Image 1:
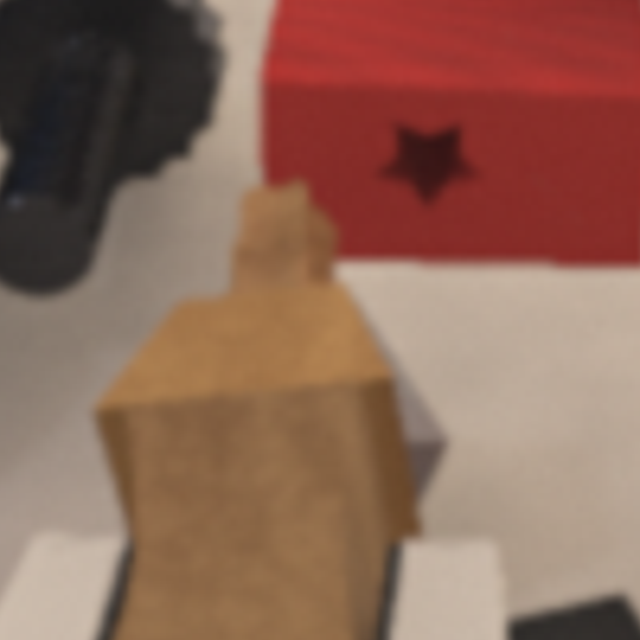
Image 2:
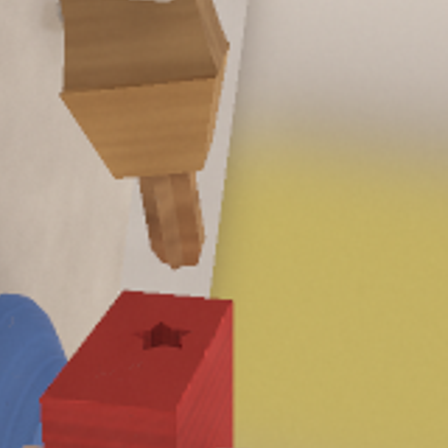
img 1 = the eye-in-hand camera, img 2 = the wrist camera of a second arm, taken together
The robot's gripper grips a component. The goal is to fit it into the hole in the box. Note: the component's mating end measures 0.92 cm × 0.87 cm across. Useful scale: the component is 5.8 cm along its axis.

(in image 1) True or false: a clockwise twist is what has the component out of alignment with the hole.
False
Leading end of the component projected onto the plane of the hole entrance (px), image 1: (291, 158)
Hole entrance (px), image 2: (161, 336)
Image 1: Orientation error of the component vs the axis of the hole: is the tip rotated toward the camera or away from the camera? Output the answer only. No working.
Toward
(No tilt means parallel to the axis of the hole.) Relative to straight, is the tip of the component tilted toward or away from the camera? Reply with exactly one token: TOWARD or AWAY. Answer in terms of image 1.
TOWARD
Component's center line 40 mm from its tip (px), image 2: (141, 21)
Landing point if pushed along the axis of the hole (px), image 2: (183, 302)
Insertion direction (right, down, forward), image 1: [0.01, -0.46, 0.89]
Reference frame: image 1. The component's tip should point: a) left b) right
b
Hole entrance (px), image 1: (428, 162)
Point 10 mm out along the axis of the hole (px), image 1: (423, 226)
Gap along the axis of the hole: 0.0074 m
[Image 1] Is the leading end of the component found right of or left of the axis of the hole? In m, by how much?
Left, 0.0123 m
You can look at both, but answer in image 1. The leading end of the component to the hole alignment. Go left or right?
Right
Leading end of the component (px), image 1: (283, 205)
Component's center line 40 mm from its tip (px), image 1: (264, 574)
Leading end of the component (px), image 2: (182, 261)
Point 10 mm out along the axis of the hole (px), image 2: (160, 277)
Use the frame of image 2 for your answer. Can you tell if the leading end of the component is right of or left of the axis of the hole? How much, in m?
Right, 0.0035 m
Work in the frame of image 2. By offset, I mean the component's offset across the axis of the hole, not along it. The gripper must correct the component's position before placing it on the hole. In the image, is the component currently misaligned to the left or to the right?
To the right
